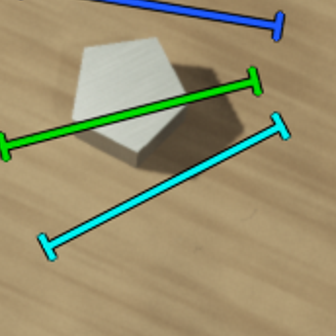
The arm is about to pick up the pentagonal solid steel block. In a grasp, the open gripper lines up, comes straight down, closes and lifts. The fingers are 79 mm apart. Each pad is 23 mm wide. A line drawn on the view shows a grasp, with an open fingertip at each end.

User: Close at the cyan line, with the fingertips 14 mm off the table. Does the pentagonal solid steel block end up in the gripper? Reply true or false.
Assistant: false
